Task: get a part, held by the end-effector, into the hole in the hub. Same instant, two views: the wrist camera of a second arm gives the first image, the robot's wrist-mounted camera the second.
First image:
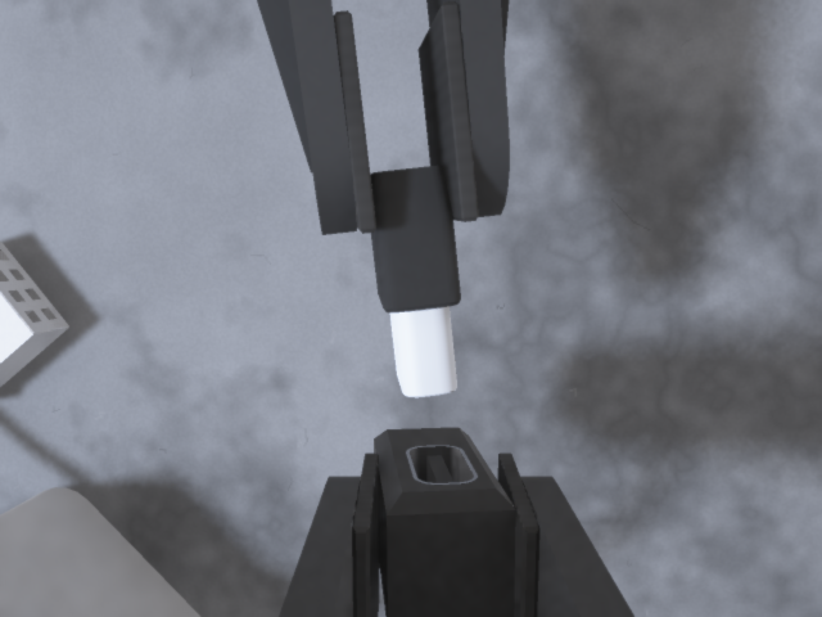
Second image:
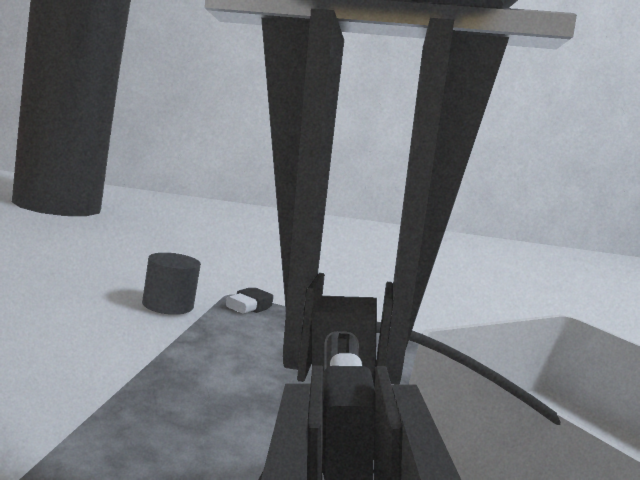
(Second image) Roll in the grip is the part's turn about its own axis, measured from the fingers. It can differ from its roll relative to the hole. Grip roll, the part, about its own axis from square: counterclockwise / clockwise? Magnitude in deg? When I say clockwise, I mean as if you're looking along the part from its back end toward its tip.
Clockwise, 1°
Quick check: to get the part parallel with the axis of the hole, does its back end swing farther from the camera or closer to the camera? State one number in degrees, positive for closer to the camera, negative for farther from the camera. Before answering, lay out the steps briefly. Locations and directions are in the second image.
If it were straight, the part would be seen about 25° from end-on
It's seen about 23° from end-on
Its back end leans 25 - 23 = 2° closer to the camera, so its tip points farther from the camera
Answer: -2
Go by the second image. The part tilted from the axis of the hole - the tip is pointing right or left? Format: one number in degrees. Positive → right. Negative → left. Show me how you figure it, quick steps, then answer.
Tip at (345, 385)
20 mm back along its center line: (348, 426)
If it were straight, that would be at (337, 429)
The difference has a component of 10.1 px right
At about 5.13 px/mm, that's 10.1 / 5.13 = 2.0 mm
Its back end leans asin(2.0 / 20) = 6° that way, so its tip points left
Answer: -6
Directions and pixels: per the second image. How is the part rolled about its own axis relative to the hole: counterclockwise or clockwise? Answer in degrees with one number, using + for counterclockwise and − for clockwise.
-1
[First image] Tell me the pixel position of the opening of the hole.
(439, 463)
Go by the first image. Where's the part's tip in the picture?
(425, 381)
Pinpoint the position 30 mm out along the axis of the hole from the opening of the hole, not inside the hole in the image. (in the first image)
(439, 247)
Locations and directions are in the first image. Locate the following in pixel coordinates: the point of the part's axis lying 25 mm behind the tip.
(406, 199)
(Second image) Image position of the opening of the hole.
(341, 363)
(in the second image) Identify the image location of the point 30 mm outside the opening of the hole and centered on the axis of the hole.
(328, 422)
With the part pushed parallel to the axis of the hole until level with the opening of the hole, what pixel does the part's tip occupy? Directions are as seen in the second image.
(348, 366)
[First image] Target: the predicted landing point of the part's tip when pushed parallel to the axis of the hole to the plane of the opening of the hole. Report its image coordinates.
(426, 462)
